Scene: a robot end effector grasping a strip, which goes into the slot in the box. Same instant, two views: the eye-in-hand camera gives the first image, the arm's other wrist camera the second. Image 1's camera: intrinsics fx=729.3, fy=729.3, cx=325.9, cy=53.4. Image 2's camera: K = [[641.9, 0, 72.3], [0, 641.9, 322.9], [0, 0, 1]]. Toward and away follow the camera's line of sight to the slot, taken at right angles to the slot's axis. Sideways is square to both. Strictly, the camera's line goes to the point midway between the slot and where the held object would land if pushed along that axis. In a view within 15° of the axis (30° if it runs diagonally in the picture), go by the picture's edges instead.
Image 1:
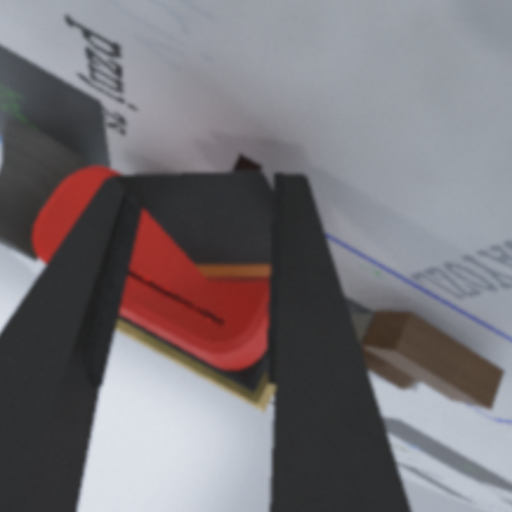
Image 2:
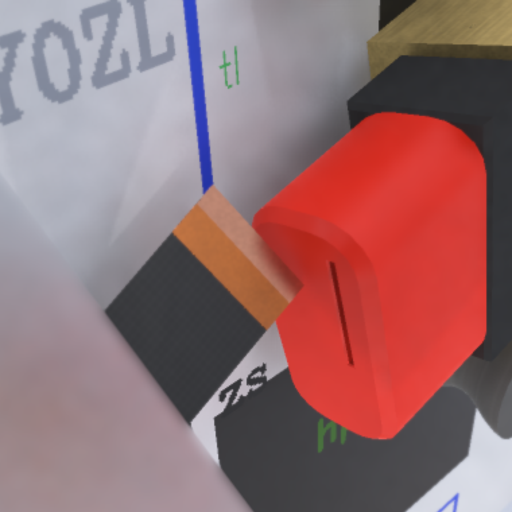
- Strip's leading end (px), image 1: (264, 280)
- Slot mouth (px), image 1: (172, 296)
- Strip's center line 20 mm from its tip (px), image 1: (239, 245)
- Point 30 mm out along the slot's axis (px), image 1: (143, 260)
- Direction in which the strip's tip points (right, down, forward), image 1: [0.17, 0.57, 0.80]
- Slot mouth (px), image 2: (341, 317)
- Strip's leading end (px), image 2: (259, 236)
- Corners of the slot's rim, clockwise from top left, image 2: (327, 261), (333, 263), (353, 366), (347, 364)
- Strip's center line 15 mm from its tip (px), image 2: (201, 306)
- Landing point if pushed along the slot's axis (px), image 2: (271, 226)
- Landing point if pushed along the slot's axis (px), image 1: (265, 284)
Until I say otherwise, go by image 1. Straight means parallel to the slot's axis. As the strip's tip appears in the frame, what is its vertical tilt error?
Tip tilted down
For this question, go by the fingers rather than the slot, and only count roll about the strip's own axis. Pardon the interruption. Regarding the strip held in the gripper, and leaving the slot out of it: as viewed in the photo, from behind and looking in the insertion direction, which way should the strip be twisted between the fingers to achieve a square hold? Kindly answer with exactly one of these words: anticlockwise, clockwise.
anticlockwise
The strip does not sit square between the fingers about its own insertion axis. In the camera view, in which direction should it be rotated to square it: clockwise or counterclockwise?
Counterclockwise
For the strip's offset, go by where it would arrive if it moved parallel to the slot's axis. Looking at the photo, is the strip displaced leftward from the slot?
No
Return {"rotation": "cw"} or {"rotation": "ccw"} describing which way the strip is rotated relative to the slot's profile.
{"rotation": "ccw"}
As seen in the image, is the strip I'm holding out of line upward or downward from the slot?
upward
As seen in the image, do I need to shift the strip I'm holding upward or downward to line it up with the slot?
downward
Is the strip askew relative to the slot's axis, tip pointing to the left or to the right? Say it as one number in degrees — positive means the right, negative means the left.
11
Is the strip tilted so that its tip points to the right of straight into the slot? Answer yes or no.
yes
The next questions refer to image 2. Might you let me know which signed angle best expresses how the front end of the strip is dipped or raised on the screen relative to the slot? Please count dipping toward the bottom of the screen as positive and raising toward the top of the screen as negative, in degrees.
-7°
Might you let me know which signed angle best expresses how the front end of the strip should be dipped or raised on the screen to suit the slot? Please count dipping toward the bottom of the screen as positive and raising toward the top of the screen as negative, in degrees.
+7°
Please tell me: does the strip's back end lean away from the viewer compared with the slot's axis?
Yes
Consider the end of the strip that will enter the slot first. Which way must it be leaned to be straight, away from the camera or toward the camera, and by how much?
Away from the camera, 10°
